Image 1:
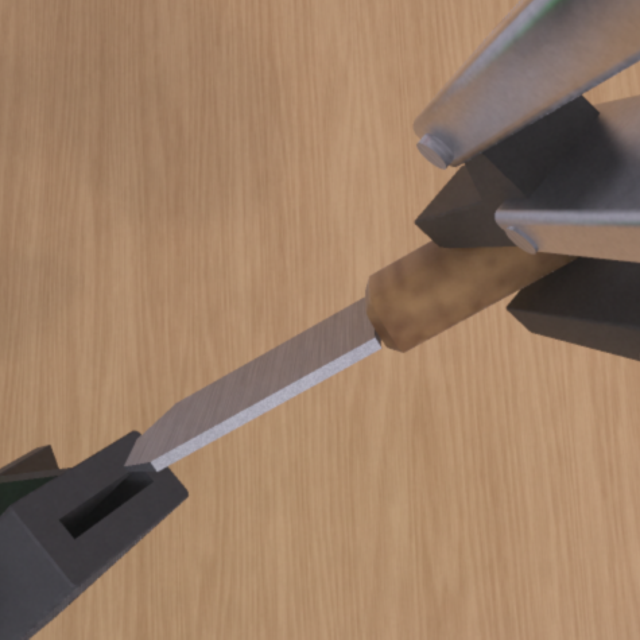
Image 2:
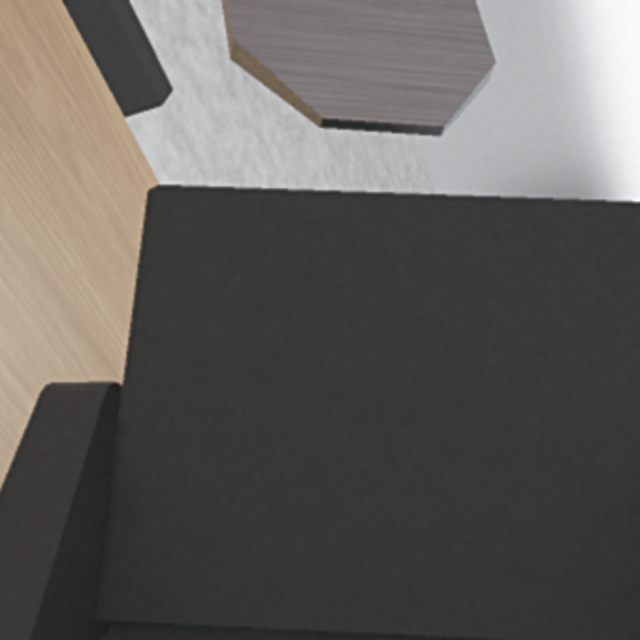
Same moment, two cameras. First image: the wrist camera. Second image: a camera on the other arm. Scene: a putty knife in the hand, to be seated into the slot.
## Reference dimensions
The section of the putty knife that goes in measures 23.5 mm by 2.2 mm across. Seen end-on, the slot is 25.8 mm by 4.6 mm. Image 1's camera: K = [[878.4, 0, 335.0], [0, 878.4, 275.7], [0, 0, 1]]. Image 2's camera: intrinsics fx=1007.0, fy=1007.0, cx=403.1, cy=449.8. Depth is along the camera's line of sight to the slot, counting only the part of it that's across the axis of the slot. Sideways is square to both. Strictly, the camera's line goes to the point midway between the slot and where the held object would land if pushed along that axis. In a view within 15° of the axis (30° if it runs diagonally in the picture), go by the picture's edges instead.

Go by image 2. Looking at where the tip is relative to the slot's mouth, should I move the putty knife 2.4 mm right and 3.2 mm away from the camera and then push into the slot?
Not yet. Swing the putty knife's back end 13 degrees right and 14 degrees towards the camera, pivoting on its tip. Roll it 17 degrees clockwise, as seen from its back end. Then make that move, and guide it straight in.
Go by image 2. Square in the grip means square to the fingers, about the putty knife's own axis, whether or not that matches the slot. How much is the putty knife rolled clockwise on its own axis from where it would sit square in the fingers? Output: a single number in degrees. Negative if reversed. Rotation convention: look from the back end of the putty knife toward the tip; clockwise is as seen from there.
-1
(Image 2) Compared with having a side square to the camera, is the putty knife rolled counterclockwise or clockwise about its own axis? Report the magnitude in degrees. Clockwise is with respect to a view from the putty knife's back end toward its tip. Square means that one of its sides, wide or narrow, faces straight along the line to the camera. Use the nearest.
24 degrees counterclockwise
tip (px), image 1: (132, 454)
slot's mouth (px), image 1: (109, 499)
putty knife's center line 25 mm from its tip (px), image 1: (243, 392)
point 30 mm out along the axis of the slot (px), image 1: (206, 406)
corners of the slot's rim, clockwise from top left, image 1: (58, 519), (139, 464), (154, 481), (74, 539)
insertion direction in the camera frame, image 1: [-0.67, 0.64, 0.38]
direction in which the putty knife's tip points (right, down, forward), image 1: [-0.86, 0.49, 0.17]
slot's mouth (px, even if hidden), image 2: (405, 245)
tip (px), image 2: (383, 127)
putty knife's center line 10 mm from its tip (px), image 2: (363, 45)
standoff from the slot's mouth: 9.0 mm
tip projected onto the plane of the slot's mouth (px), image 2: (377, 225)
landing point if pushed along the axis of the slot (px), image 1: (105, 481)
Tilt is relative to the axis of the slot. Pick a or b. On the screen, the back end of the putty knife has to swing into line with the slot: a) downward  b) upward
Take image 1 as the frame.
b
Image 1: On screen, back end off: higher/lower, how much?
Lower, 14°
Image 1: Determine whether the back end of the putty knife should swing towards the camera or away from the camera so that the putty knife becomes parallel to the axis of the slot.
towards
